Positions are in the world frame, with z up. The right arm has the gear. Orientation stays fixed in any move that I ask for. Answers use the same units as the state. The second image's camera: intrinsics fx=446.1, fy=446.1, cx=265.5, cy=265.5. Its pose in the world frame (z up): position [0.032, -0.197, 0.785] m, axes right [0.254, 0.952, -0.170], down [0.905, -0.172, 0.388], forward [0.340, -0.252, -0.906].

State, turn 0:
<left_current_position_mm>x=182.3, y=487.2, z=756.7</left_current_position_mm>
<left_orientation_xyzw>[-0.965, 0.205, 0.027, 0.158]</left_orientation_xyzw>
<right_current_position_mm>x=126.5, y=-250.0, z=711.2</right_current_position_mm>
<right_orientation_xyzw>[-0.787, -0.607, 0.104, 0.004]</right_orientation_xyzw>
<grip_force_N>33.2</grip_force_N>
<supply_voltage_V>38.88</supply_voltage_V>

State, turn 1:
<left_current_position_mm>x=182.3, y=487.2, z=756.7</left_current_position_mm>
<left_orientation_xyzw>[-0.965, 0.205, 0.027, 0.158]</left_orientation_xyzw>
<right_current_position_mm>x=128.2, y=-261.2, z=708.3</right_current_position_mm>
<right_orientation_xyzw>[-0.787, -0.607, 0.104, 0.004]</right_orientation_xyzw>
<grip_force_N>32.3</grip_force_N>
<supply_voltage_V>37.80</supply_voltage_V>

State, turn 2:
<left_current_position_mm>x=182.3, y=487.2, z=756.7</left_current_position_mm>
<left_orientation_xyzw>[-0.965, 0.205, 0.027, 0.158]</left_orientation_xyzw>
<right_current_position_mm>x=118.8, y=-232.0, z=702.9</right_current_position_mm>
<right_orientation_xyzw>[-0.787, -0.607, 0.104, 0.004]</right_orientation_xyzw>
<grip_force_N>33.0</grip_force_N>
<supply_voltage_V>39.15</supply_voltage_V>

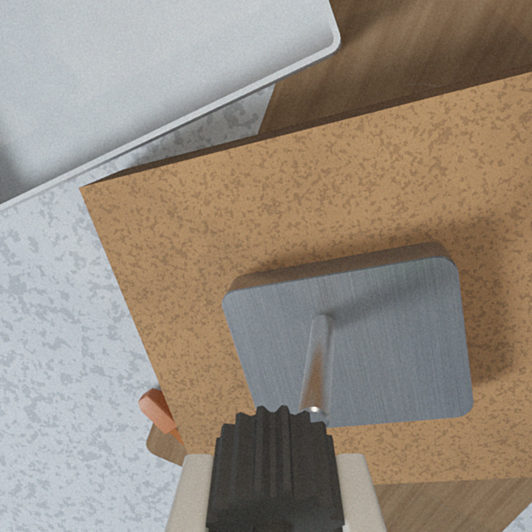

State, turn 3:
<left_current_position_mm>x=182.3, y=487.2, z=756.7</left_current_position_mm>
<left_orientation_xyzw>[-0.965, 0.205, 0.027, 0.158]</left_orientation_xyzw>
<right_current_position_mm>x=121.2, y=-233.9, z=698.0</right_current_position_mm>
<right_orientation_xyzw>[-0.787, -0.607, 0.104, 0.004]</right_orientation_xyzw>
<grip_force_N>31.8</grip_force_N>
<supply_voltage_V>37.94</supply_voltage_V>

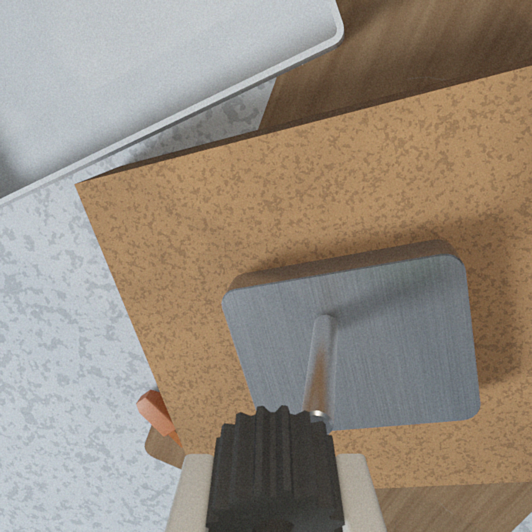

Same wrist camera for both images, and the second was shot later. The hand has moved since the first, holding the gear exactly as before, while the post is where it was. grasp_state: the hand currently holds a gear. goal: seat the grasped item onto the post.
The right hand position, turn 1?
x=128.2, y=-261.2, z=708.3
